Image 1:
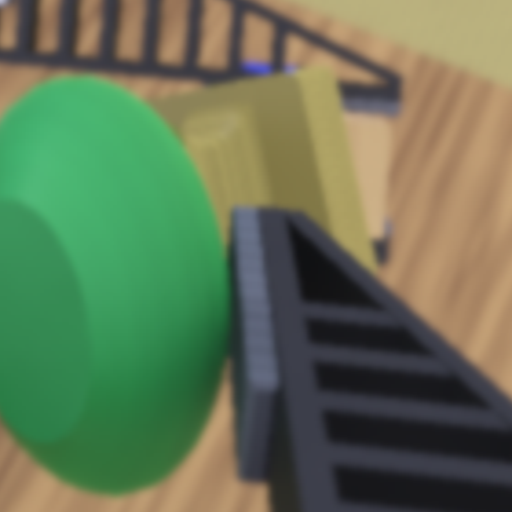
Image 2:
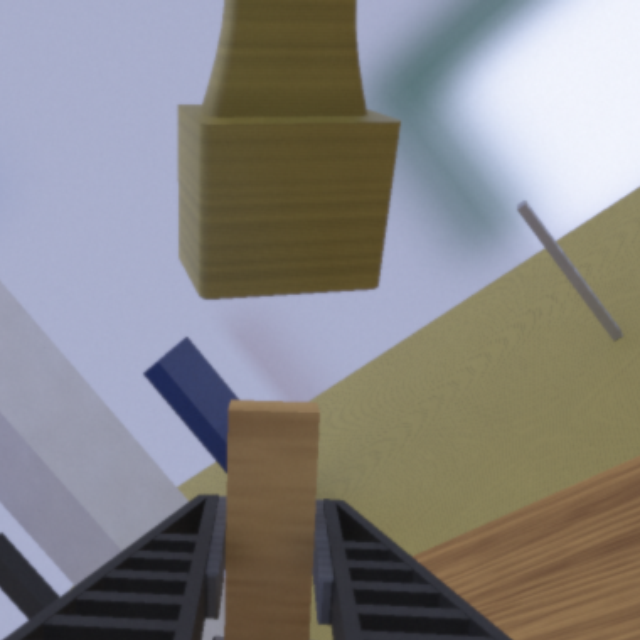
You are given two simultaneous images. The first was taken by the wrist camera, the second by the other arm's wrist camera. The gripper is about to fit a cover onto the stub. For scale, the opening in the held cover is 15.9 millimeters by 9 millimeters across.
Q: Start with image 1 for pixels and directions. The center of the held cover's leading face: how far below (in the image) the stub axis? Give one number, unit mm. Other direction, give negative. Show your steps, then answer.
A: Leading end at (277, 184), stub at (356, 178)
Gap along the axis ≈ 22.6 mm
Pushed straight on, it lands at (260, 164)
Its miss has a component of 13.3 px up in the image
Scale that way ≈ 7.61 px/mm
Offset = 13.3 / 7.61 = 1.7 mm
=> -1.7
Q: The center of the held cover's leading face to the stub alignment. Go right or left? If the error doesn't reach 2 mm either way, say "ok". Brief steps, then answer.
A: Leading end at (277, 184), stub at (356, 178)
Gap along the axis ≈ 22.6 mm
Pushed straight on, it lands at (260, 164)
Its miss has a component of 95.4 px left
Scale that way ≈ 7.72 px/mm
Offset = 95.4 / 7.72 = 12.4 mm
=> Right
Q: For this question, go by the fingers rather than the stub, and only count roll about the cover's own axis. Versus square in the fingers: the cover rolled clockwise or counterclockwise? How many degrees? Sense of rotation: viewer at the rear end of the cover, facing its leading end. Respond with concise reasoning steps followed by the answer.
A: Across its leading end, its midline runs from (255, 77) to (300, 291)
Square in the fingers, that would run from (287, 76) to (268, 291)
So it's rolled about 17° counterclockwise
=> Counterclockwise, 17 degrees
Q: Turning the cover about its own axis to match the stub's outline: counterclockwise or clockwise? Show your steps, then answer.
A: Across its leading end, its midline runs from (255, 77) to (300, 291)
Matched to the stub, that would run from (286, 76) to (268, 291)
So it's rolled about 17° counterclockwise
=> Clockwise
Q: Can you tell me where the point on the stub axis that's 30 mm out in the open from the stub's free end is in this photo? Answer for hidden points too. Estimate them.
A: (396, 208)
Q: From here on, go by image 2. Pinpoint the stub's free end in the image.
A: (273, 406)
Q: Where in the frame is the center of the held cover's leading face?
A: (274, 272)
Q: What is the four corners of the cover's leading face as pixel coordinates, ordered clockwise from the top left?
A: (177, 257), (334, 249), (381, 290), (200, 301)
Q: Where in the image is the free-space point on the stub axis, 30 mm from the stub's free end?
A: (279, 222)
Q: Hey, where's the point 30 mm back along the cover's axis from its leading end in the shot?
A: (288, 40)
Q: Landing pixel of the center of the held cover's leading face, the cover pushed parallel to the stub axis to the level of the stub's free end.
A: (269, 423)
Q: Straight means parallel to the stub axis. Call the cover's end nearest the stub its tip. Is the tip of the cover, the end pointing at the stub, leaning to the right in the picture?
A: No
